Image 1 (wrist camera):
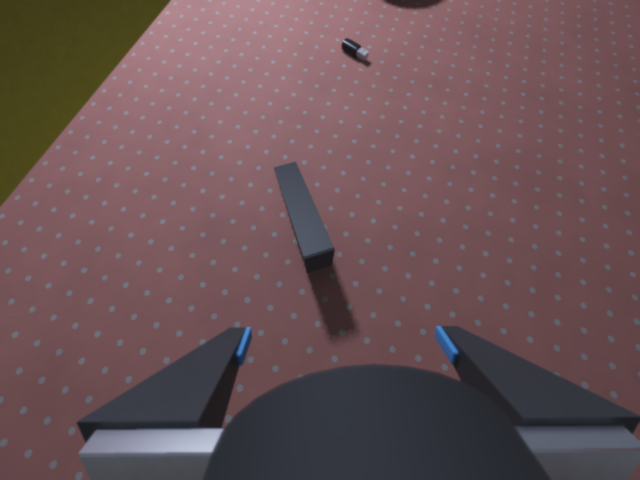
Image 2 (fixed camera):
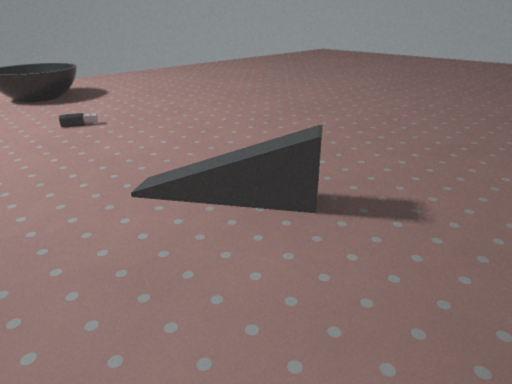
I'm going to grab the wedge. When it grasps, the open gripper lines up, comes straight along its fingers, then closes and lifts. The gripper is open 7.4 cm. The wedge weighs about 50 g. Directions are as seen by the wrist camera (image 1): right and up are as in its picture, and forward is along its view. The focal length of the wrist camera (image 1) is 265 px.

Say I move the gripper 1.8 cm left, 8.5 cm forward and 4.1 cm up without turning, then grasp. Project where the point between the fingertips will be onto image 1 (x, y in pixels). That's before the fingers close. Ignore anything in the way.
(308, 234)

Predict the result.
A finger catches its edge, and pushes it aside.

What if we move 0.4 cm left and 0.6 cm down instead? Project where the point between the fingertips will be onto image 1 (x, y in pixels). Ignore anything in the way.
(333, 345)

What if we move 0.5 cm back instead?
(344, 335)

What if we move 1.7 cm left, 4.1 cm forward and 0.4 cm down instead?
(305, 313)

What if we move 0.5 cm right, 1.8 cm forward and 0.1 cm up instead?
(351, 315)

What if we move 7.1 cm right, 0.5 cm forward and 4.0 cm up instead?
(510, 232)

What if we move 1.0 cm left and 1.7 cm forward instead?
(318, 319)

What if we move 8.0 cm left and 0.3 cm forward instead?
(150, 328)
